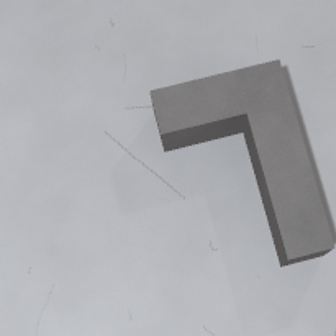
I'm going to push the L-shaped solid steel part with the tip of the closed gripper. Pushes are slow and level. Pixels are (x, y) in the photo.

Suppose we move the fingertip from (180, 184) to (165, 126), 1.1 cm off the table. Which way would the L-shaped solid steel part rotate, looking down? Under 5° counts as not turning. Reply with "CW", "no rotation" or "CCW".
CW
